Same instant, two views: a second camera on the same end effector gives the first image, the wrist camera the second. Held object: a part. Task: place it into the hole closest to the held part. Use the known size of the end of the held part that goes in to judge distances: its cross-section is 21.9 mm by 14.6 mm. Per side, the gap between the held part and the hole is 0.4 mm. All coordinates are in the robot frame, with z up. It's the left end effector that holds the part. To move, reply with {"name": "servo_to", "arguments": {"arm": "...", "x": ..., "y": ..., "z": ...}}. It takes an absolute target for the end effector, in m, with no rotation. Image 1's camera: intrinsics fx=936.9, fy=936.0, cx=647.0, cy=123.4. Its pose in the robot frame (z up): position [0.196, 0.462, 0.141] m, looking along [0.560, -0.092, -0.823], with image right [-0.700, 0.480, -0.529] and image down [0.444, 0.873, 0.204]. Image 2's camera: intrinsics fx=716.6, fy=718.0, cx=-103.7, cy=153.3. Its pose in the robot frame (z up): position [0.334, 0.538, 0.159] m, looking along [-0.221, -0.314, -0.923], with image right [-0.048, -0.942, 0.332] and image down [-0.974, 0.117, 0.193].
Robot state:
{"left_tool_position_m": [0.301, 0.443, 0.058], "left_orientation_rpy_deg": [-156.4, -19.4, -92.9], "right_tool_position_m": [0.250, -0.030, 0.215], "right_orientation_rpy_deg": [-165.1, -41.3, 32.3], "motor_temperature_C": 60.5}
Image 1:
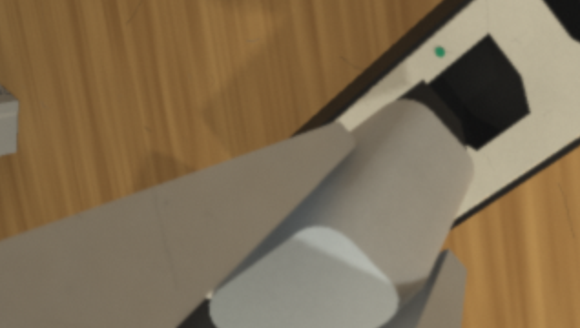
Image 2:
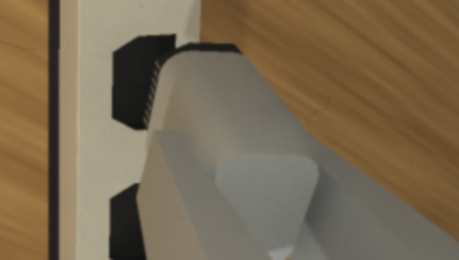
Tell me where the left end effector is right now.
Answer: [0.301, 0.443, 0.058]
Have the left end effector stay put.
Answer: {"name": "servo_to", "arguments": {"arm": "left", "x": 0.301, "y": 0.443, "z": 0.058}}
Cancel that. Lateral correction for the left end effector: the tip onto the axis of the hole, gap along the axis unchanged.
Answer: {"name": "servo_to", "arguments": {"arm": "left", "x": 0.300, "y": 0.443, "z": 0.058}}
